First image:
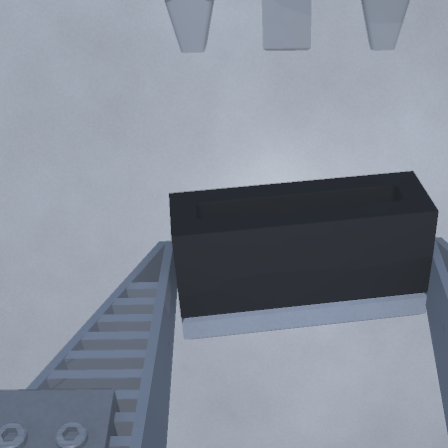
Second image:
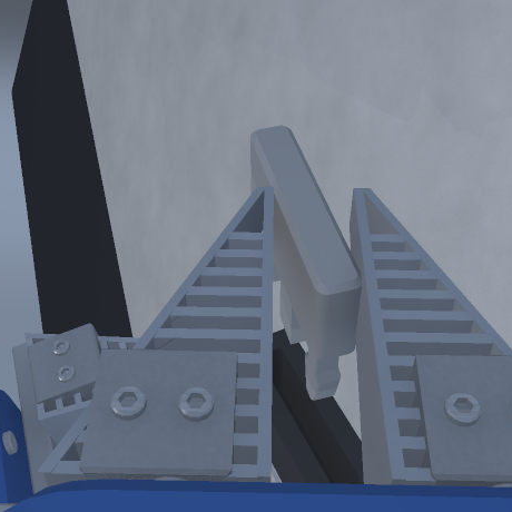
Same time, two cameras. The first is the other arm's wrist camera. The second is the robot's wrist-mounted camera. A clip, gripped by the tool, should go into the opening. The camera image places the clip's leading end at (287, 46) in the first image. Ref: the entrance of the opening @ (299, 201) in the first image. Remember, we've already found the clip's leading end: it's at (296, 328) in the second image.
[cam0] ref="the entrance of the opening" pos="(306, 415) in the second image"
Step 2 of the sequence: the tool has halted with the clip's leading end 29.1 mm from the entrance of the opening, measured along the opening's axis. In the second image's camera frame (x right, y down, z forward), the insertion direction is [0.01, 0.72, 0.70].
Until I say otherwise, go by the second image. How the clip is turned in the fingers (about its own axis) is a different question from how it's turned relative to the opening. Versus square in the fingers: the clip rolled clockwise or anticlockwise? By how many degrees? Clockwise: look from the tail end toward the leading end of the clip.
16.8 deg anticlockwise

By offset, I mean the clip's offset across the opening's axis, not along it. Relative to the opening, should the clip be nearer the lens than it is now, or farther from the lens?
Nearer

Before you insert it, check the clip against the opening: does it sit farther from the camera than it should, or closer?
Farther

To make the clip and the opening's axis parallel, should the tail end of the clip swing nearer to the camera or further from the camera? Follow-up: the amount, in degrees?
0.3 deg further

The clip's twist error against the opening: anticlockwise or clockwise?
The twist error is clockwise.

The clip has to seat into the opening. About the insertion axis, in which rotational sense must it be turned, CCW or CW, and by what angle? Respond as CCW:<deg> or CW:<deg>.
CCW:9.7
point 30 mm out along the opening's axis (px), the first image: (298, 35)
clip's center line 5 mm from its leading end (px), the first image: (286, 13)
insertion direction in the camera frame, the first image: [0.03, 0.82, 0.58]
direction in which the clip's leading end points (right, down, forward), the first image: [0.03, 0.82, 0.58]
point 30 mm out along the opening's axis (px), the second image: (311, 330)
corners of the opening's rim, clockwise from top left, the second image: (257, 356), (280, 347), (362, 481), (336, 493)
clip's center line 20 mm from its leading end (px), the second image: (299, 259)
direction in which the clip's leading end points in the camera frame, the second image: [0.01, 0.71, 0.70]
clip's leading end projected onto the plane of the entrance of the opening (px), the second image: (294, 410)
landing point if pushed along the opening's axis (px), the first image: (289, 208)

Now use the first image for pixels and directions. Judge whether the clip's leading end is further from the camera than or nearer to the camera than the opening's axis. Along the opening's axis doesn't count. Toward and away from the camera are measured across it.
nearer

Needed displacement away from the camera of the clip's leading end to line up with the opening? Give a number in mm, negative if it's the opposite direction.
2

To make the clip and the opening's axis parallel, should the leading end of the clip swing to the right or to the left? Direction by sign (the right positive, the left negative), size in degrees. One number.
0.4
